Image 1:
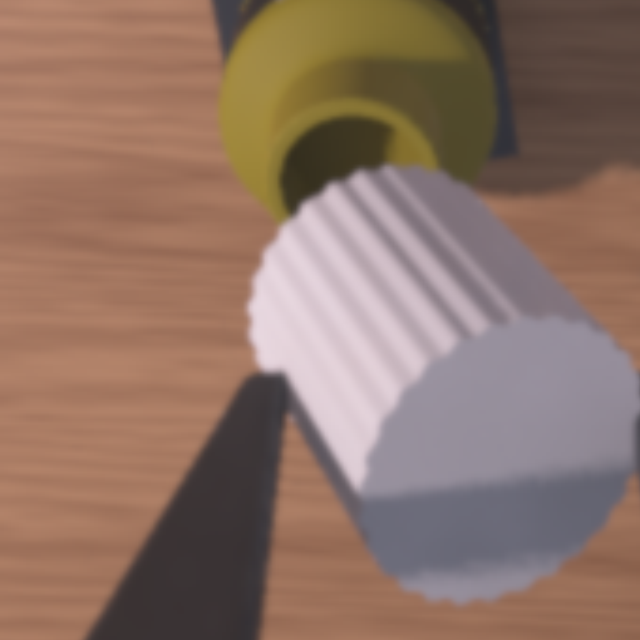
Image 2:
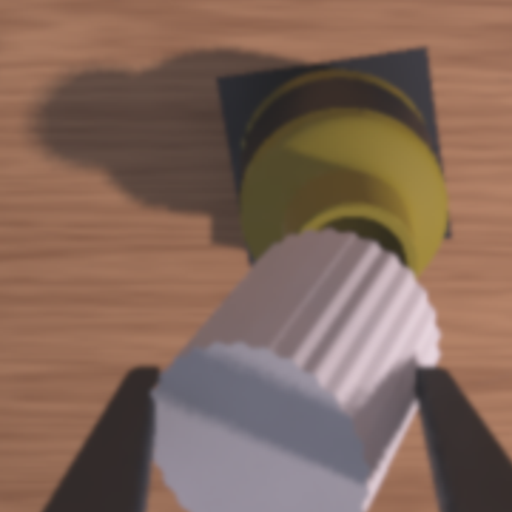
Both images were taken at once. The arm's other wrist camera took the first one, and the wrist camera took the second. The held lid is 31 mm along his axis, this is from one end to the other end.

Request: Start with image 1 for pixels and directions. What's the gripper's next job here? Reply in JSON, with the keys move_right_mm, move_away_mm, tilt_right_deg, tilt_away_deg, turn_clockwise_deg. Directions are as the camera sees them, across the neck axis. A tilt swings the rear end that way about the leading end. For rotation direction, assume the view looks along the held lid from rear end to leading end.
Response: {"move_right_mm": -3.5, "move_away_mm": -2.0, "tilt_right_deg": -23, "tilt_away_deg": 1, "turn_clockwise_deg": 0}
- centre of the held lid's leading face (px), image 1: [378, 290]
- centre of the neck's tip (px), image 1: [352, 182]
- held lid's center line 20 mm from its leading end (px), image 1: [456, 393]
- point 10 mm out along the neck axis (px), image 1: [349, 224]
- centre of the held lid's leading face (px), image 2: [340, 323]
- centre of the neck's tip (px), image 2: [352, 265]
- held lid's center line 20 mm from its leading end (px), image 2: [288, 401]
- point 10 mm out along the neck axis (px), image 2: [357, 299]
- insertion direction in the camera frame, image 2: [0.00, -0.26, 0.97]
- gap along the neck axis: 0.020 m
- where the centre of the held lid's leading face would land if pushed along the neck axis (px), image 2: [331, 253]
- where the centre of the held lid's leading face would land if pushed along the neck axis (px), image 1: [381, 199]
